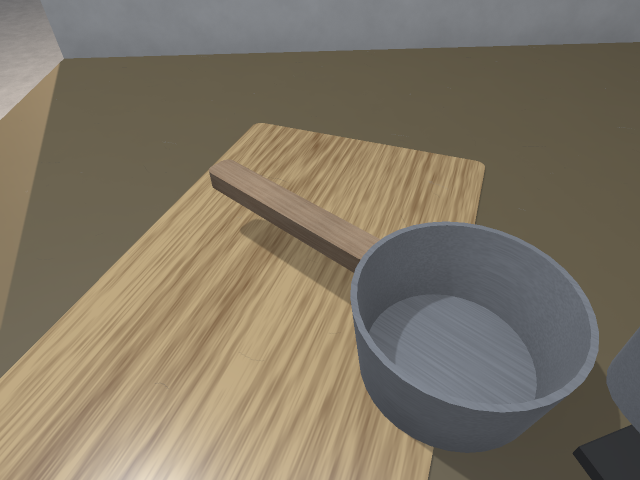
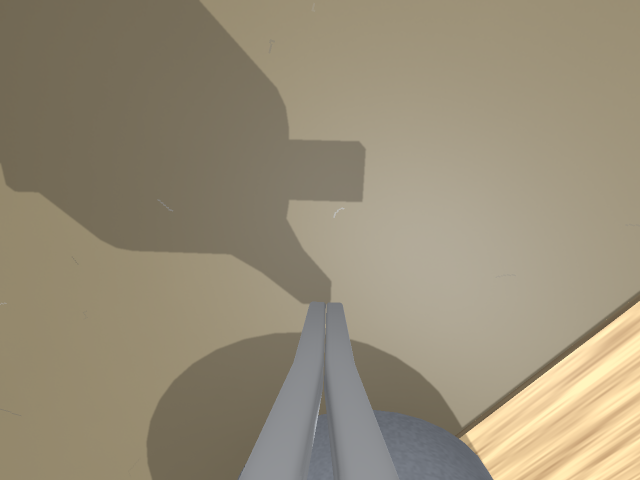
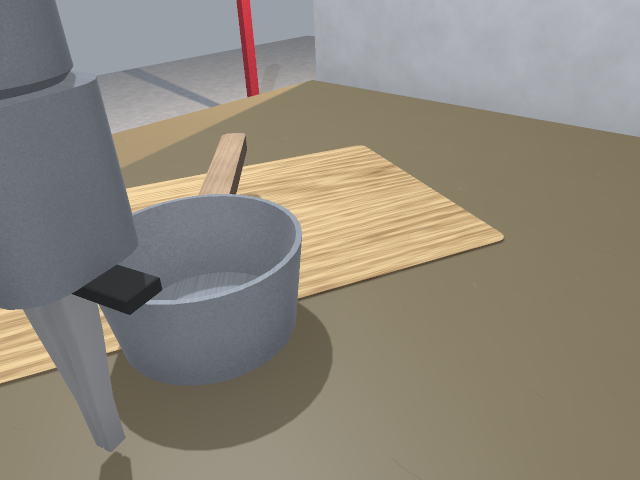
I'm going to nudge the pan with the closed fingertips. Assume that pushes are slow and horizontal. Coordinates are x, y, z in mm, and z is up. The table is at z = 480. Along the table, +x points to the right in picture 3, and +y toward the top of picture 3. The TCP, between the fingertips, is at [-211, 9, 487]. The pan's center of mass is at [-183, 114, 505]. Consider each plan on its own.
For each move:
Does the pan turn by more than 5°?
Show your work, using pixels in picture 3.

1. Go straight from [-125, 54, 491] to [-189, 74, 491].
Center of mass: [208, 279]
Path: [297, 361] to [187, 339]
Looking along the push, its line passes 41 mm left of the center of mass.
Pushing on the left turns it clockwise.
Answer: Yes.

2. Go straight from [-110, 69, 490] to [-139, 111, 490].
Center of mass: [208, 279]
Path: [325, 341] to [279, 298]
Looking along the push, its line passes 35 mm right of the center of mass.
Pushing on the right turns it counterclockwise.
Answer: Yes.
